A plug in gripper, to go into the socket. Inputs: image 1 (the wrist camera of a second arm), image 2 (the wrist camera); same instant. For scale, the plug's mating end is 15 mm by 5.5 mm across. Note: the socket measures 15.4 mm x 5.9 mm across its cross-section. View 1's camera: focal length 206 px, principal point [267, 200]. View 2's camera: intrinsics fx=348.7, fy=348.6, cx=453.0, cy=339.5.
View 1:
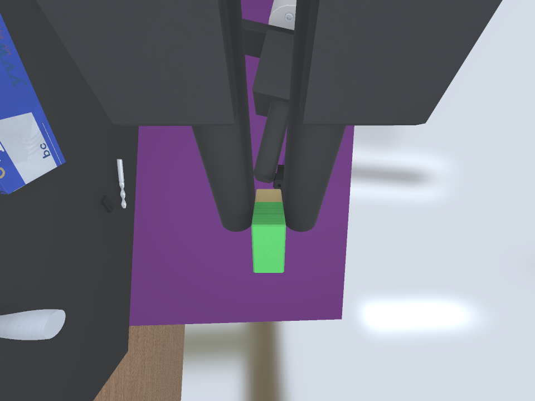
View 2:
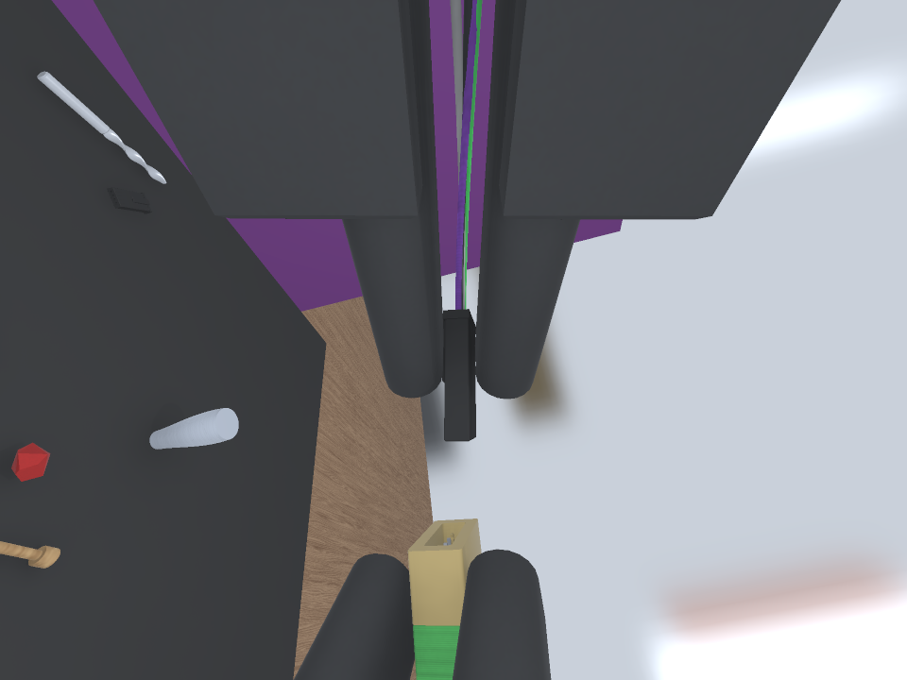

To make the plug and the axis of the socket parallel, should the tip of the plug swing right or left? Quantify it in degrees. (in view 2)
right, 6°
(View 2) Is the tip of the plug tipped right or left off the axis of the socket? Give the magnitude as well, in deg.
left, 6°
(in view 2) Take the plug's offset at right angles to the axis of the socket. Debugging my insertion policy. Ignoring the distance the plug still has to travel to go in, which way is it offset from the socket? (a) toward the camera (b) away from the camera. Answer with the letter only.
a
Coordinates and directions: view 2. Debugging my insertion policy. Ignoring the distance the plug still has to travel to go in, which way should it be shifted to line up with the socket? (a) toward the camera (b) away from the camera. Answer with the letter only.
b
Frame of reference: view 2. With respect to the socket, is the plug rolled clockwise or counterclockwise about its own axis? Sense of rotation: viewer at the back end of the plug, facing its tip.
counterclockwise
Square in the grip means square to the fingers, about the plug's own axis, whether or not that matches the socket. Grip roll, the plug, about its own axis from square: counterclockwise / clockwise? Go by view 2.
clockwise
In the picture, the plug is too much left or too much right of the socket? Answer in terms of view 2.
Too much right
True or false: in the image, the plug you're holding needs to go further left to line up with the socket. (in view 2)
True
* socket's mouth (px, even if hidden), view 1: [268, 209]
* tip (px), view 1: [278, 193]
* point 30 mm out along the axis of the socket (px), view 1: [268, 185]
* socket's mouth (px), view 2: [446, 533]
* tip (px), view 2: [461, 439]
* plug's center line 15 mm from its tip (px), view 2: [461, 374]
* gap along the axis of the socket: 19.5 mm
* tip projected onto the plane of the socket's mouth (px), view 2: [471, 531]
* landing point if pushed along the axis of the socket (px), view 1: [280, 209]
